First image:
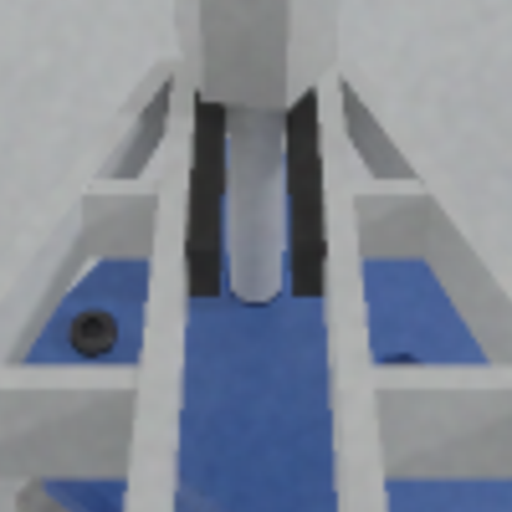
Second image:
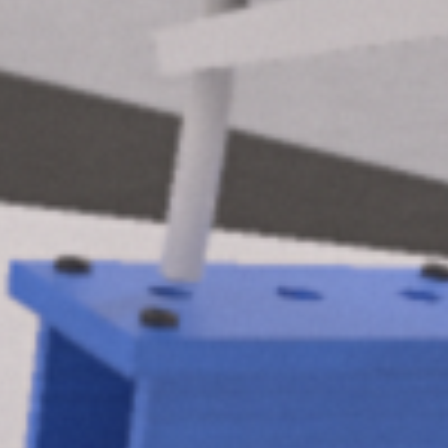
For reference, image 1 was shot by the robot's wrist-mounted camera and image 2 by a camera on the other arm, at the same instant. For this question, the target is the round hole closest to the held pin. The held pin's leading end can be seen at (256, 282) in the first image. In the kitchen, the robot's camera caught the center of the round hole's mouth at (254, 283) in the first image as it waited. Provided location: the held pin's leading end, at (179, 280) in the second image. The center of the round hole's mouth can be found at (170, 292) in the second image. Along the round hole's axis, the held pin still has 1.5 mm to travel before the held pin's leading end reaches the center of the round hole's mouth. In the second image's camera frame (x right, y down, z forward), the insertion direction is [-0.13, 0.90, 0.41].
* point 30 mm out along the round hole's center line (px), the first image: (244, 69)
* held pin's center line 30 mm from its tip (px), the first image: (256, 72)
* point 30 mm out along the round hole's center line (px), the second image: (205, 17)
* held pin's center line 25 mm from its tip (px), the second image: (217, 52)
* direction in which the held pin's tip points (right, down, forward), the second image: [-0.16, 0.90, 0.40]
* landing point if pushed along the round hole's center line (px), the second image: (178, 293)
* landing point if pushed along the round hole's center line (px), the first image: (256, 292)
